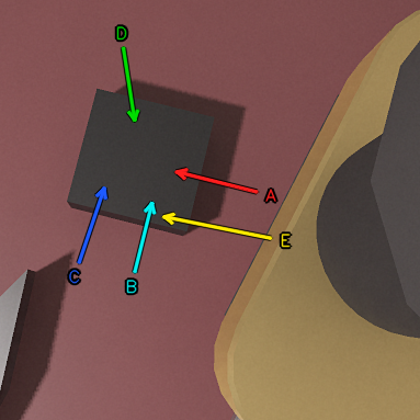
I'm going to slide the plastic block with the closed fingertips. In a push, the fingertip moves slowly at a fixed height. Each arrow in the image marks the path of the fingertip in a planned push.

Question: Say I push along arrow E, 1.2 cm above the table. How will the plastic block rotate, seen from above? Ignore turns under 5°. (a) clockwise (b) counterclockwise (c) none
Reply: a
